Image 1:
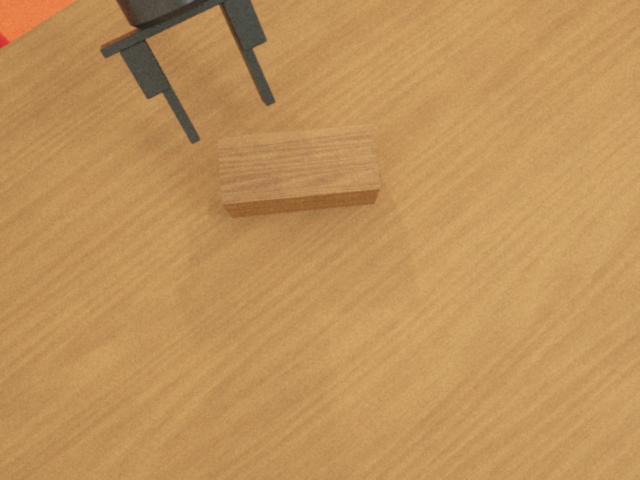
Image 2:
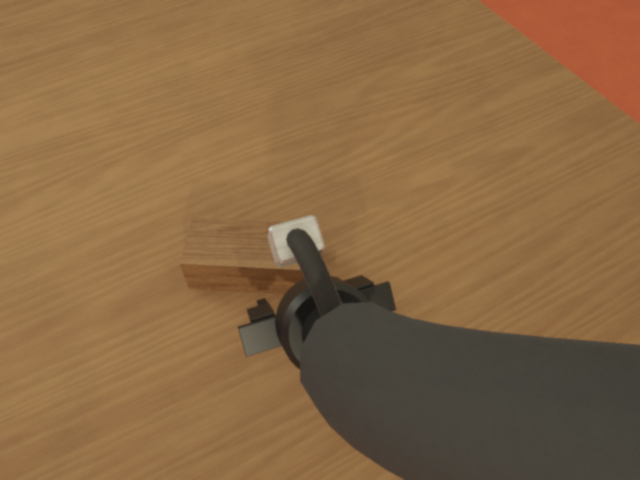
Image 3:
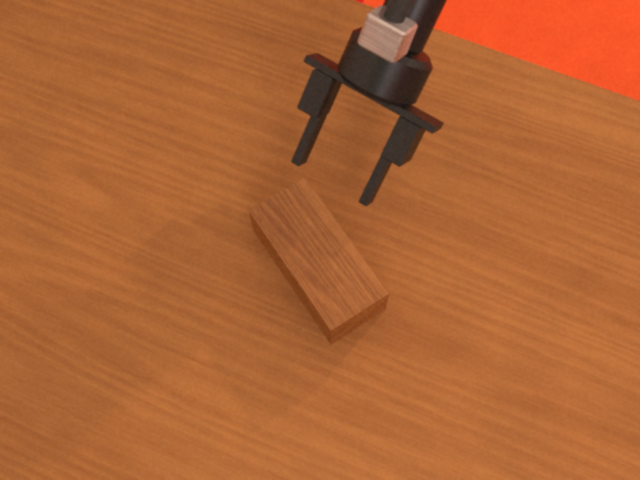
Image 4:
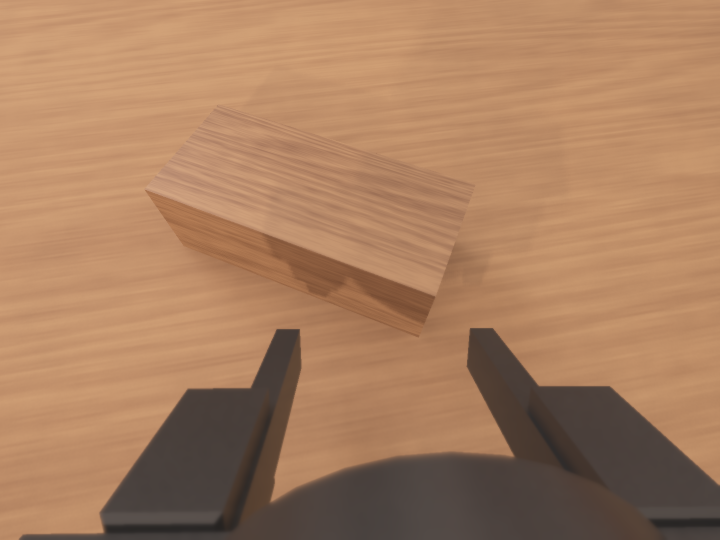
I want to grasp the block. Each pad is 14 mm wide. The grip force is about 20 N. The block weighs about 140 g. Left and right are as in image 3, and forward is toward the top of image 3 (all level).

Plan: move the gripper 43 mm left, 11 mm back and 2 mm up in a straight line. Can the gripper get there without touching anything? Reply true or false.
false
